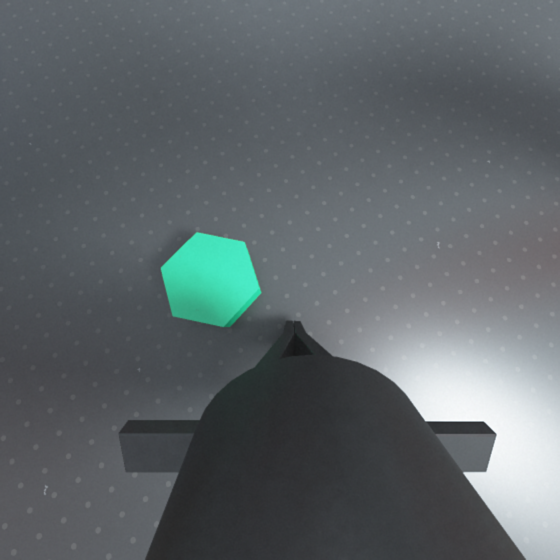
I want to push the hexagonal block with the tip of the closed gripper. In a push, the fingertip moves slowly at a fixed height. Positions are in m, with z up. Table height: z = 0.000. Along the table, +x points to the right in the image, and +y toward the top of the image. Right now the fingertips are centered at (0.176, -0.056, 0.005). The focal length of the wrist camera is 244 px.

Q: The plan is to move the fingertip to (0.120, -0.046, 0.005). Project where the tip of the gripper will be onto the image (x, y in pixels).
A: (207, 317)

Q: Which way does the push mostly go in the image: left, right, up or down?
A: left

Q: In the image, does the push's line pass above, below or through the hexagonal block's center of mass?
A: Below it

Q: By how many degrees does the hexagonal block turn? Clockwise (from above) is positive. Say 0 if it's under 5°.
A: 33
